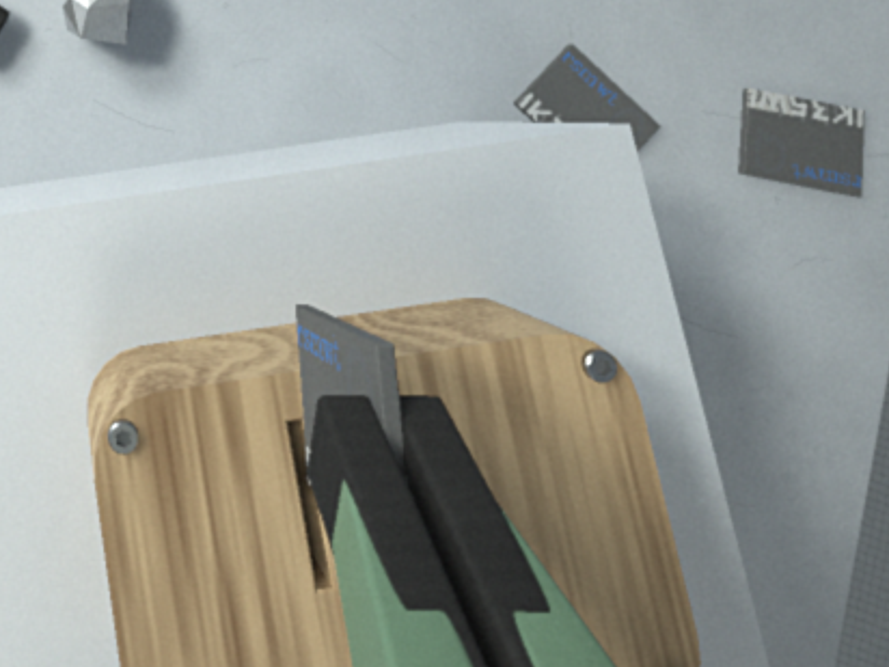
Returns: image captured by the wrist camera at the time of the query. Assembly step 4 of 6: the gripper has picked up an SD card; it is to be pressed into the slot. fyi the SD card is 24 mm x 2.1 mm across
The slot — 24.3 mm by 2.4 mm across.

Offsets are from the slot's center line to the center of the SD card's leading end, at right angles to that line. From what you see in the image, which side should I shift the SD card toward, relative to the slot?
The right
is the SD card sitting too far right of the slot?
no
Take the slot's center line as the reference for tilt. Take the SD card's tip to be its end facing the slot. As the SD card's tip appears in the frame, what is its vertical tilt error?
Tip tilted down
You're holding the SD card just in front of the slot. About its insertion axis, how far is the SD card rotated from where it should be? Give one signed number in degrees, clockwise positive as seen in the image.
+8.0°
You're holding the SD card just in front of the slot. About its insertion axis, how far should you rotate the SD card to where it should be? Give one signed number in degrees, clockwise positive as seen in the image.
-8.0°
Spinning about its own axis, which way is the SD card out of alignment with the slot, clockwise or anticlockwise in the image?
It's out clockwise.
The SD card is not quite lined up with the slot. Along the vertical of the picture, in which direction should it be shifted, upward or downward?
Downward
